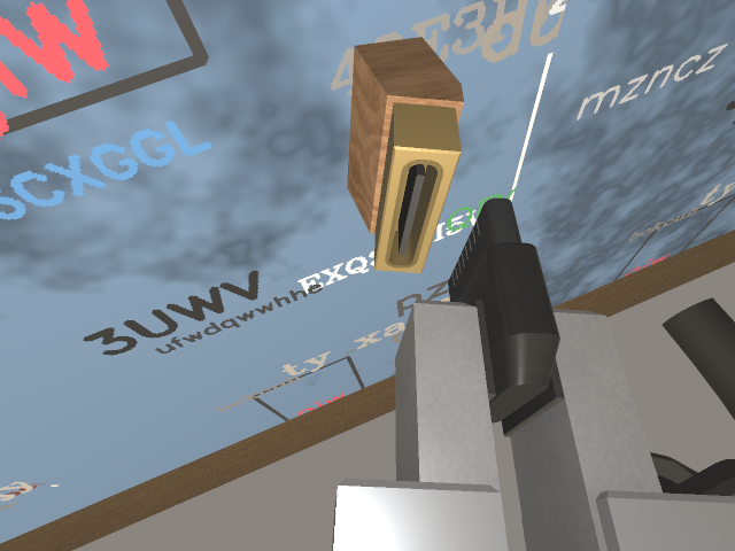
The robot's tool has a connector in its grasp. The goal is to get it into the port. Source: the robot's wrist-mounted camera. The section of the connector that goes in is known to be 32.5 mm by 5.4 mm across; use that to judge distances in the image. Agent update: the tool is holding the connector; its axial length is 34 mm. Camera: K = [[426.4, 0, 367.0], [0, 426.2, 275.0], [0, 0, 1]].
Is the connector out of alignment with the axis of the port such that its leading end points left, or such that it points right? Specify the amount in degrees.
Left, 2°
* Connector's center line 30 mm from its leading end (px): [499, 382]
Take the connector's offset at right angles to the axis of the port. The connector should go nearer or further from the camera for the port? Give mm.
Nearer, 5.9 mm.
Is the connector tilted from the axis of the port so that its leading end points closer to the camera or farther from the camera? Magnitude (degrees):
Closer, 2°
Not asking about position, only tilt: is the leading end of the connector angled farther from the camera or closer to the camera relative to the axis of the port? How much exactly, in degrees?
Closer, 2°
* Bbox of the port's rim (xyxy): [389, 164, 437, 265]
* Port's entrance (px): [410, 222]
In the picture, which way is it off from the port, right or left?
right
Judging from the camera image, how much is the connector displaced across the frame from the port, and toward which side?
13.5 mm toward the right
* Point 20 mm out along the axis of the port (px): [413, 301]
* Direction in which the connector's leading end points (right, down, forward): [-0.01, -0.85, 0.53]
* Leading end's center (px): [475, 247]
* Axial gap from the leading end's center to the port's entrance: 0.42 cm
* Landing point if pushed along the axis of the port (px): [473, 233]
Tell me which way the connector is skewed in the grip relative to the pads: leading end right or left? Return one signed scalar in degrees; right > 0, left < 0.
-2
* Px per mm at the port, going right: 4.6
